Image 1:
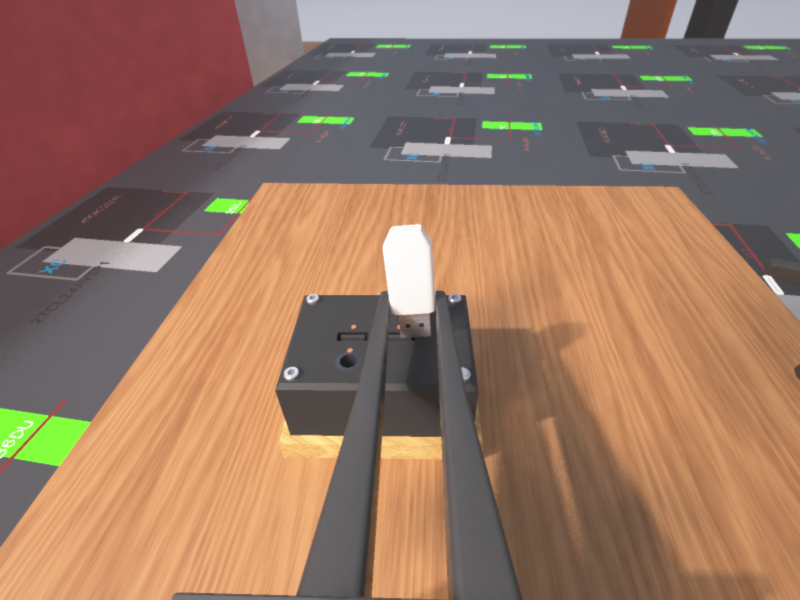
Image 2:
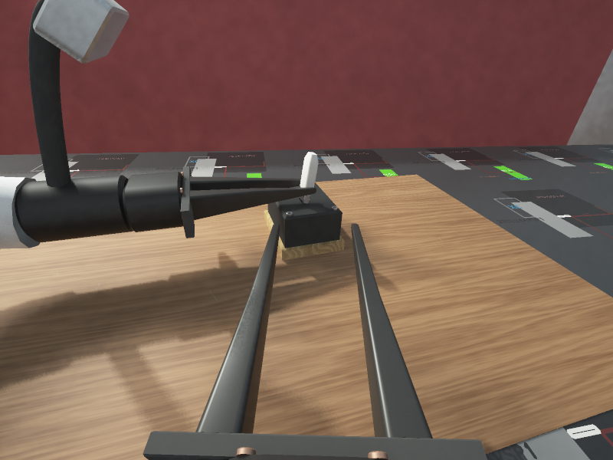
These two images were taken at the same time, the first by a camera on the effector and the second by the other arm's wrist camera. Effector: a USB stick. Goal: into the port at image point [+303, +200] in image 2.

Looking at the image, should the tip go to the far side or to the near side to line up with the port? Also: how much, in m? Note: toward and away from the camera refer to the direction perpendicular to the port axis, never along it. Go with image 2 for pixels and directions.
far side, 0.0067 m

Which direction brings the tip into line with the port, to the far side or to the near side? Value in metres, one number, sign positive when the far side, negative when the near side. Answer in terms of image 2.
0.0067

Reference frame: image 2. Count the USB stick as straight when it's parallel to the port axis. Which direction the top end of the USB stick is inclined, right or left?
It is inclined to the right.

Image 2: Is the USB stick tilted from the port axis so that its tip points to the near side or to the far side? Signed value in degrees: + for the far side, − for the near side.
-7

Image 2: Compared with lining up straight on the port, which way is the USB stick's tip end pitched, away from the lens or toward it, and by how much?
Toward the lens, 7°

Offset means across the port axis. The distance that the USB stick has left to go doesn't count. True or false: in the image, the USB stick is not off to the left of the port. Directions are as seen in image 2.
True

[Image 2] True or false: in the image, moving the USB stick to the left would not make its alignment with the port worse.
True

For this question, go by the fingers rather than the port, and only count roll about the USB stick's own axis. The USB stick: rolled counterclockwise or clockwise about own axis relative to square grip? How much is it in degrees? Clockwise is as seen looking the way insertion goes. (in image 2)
0°

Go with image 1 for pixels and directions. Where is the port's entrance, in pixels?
[399, 336]

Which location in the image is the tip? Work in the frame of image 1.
[416, 334]

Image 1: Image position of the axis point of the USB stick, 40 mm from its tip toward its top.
[407, 240]

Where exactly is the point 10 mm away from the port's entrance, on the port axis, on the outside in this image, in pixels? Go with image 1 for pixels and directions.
[398, 318]

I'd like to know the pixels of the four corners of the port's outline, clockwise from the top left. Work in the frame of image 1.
[384, 332], [415, 332], [415, 341], [383, 341]

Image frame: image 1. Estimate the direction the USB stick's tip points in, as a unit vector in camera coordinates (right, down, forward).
[0.10, 0.86, 0.51]

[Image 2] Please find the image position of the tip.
[304, 201]

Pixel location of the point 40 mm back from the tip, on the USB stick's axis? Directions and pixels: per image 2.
[311, 158]

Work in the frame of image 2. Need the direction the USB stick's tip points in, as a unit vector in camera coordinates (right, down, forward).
[-0.16, 0.90, 0.40]

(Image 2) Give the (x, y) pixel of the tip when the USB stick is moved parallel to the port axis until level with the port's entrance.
[304, 203]

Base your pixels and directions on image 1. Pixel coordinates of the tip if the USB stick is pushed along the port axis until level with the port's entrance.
[416, 338]
